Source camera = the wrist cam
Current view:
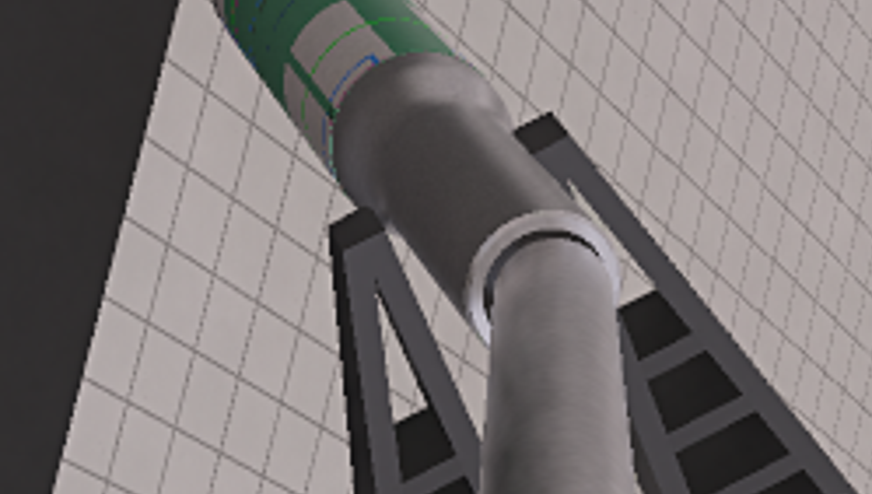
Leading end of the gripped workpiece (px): (553, 298)
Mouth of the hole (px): (545, 291)
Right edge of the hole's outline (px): (607, 284)
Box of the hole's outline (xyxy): [482, 229, 607, 352]
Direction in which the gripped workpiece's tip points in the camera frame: [0.00, -0.36, 0.93]
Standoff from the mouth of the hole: 1.7 mm
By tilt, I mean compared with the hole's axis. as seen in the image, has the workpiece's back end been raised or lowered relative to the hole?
it's been raised.
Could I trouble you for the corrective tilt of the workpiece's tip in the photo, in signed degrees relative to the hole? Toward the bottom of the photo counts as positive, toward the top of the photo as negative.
-8°
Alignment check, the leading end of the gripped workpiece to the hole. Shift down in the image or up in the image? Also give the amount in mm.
0.0 mm
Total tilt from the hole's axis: 18 deg
